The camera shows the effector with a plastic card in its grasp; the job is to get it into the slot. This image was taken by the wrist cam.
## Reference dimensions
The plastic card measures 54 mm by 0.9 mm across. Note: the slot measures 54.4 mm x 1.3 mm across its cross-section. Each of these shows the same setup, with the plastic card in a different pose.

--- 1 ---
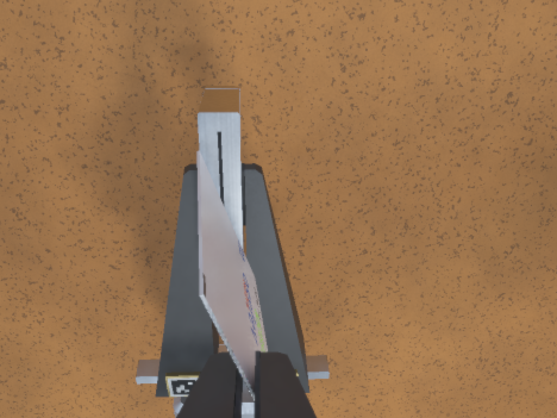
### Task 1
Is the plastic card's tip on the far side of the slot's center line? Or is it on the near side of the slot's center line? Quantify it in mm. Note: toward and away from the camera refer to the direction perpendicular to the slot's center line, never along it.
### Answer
2.8 mm to the far side
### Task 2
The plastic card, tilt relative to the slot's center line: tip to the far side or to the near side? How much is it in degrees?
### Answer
1° to the near side
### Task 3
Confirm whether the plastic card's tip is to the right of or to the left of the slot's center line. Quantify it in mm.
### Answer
2.3 mm right
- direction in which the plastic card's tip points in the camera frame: [-0.13, -0.55, 0.82]

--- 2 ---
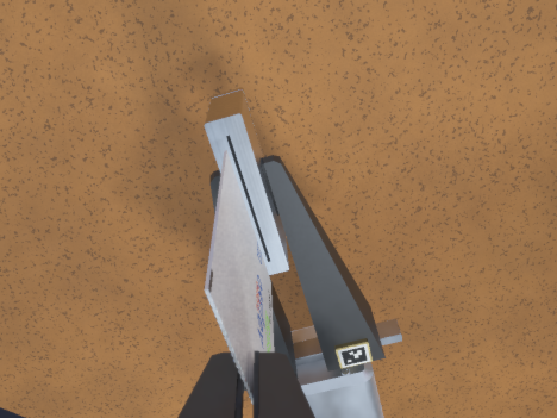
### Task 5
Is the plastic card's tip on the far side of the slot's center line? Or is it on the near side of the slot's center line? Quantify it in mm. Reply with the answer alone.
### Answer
0.0 mm
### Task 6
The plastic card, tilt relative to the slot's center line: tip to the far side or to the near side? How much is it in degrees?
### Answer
0°
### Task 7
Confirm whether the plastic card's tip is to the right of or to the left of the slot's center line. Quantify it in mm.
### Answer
0.1 mm left
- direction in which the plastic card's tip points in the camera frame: [-0.04, -0.54, 0.84]

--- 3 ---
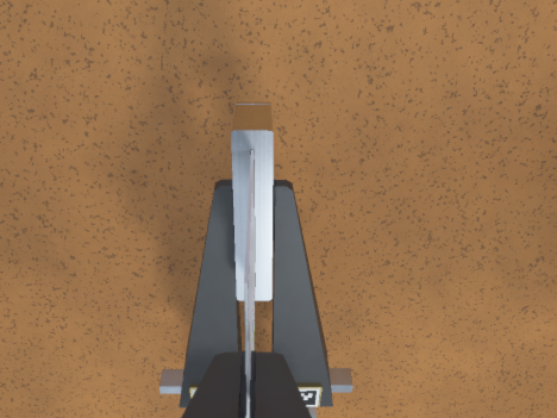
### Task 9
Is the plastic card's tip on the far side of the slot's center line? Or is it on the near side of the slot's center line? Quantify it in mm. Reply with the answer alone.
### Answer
0.0 mm
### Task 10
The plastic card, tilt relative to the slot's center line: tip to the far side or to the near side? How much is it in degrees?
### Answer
0°
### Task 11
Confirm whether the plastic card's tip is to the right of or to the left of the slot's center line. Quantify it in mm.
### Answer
0.0 mm
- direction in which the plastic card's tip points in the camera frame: [-0.03, -0.53, 0.85]

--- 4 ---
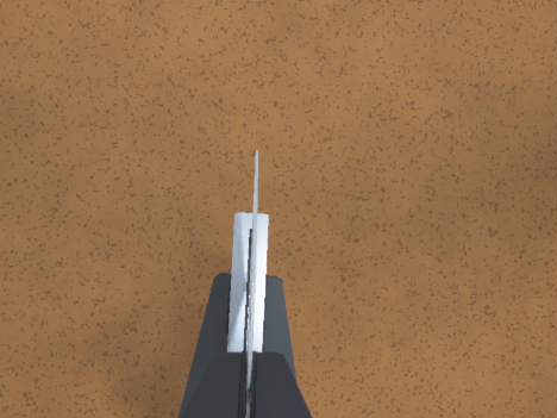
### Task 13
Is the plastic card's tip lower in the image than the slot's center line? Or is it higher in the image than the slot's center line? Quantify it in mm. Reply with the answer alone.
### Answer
24.8 mm higher
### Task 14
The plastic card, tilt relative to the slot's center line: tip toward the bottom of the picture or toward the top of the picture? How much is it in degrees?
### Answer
35° up
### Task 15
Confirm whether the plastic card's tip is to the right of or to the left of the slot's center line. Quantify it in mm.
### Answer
2.0 mm right
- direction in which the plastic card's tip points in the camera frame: [-0.03, -0.53, 0.85]

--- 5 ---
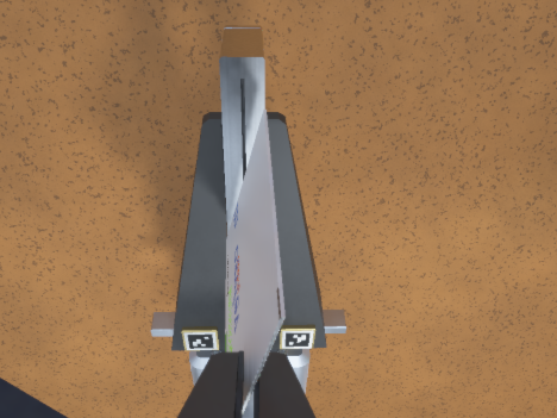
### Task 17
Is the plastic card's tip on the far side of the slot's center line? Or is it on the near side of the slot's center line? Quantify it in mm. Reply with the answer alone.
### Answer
5.5 mm to the far side
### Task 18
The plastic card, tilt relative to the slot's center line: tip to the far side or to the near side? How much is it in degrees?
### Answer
7° to the near side
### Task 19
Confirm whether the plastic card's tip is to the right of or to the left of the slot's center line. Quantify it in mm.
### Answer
0.1 mm right
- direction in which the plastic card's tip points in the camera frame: [-0.06, -0.71, 0.70]

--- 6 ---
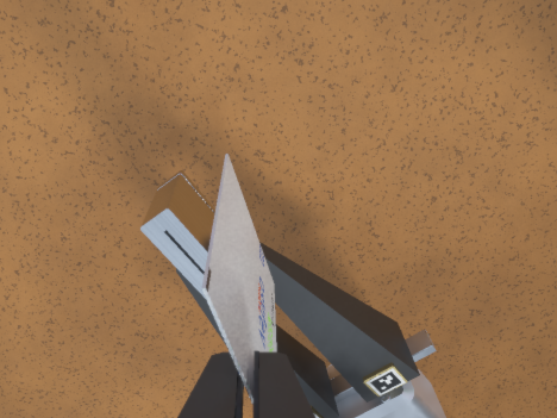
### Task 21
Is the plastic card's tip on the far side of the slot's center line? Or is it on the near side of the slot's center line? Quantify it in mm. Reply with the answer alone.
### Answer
27.8 mm to the near side
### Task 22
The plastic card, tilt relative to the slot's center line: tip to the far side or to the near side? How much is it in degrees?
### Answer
0°
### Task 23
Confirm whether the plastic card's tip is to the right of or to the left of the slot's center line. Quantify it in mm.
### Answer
12.6 mm right
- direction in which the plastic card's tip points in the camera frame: [-0.03, -0.53, 0.85]

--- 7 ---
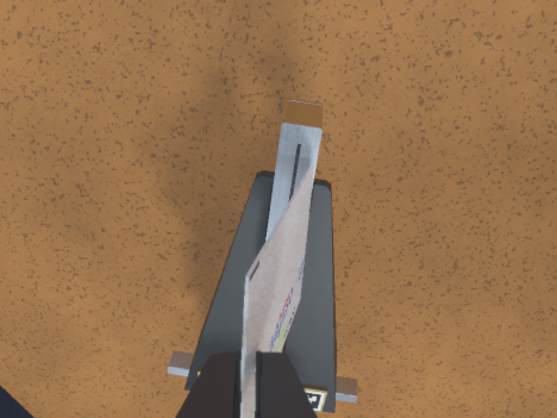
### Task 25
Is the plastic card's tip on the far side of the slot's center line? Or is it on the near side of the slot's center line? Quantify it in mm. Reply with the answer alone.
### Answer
4.2 mm to the far side
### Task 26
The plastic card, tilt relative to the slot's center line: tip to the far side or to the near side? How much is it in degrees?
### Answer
1° to the far side
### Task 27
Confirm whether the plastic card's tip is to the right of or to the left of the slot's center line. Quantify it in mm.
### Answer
7.3 mm right
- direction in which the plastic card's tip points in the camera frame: [0.21, -0.47, 0.86]

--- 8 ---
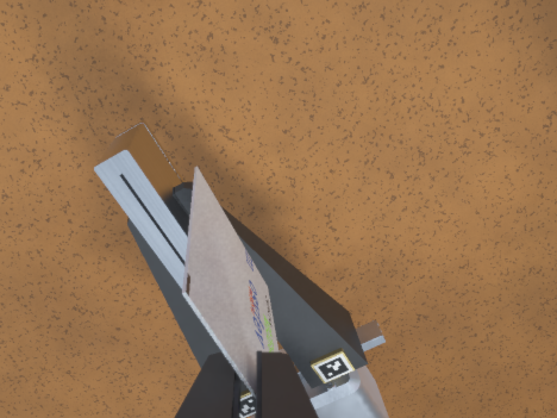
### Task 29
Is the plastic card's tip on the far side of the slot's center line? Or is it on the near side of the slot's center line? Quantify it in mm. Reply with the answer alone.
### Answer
7.6 mm to the near side
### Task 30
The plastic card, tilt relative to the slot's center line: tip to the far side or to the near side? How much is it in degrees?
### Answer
2° to the far side
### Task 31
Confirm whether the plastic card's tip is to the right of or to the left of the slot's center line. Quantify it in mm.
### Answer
24.1 mm right
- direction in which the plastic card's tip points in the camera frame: [-0.11, -0.50, 0.86]
